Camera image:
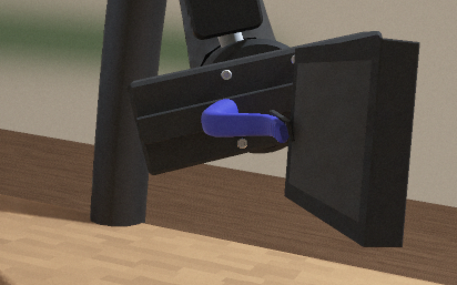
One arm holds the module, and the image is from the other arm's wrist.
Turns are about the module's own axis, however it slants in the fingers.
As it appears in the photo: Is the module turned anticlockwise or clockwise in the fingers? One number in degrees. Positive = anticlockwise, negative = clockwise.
-17
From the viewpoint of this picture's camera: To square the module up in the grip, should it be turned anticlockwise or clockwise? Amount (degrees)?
17° anticlockwise
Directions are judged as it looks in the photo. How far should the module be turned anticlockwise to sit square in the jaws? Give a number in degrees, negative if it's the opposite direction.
17
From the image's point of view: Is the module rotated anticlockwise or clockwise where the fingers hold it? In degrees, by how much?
17° clockwise
